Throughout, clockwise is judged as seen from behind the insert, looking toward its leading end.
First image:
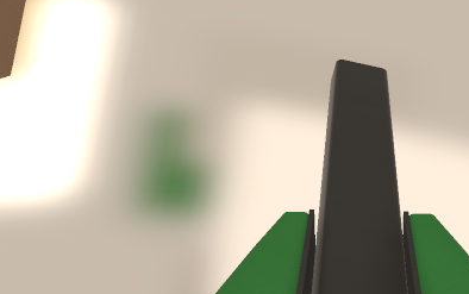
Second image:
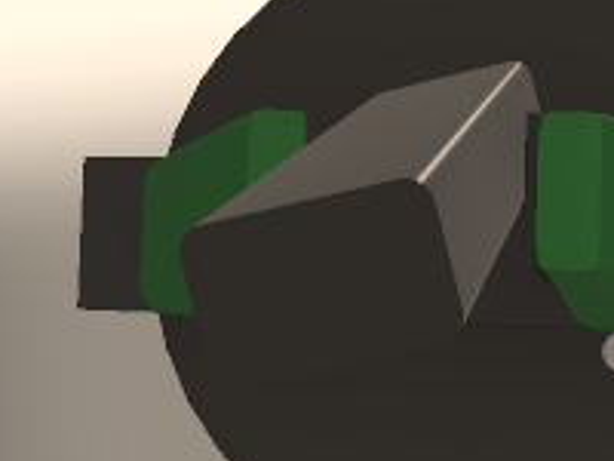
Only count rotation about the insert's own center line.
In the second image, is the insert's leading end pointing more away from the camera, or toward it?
Toward

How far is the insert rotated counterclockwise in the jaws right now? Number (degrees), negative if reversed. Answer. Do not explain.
-14.5
